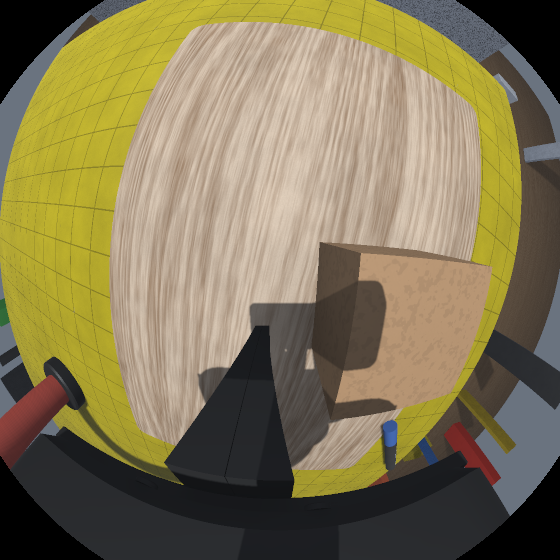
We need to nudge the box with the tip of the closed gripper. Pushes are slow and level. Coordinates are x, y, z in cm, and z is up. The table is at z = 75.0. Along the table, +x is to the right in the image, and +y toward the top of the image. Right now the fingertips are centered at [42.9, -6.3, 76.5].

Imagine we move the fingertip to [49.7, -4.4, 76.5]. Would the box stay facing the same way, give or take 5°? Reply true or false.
true

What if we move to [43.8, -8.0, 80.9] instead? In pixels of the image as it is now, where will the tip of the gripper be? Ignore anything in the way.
[277, 412]

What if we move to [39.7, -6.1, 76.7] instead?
[210, 335]
